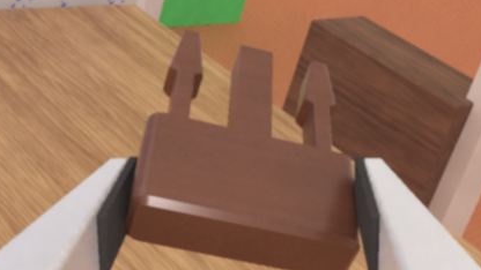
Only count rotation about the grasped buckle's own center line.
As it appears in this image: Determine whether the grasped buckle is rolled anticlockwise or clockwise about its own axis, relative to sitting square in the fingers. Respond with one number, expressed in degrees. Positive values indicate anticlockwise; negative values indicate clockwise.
-17
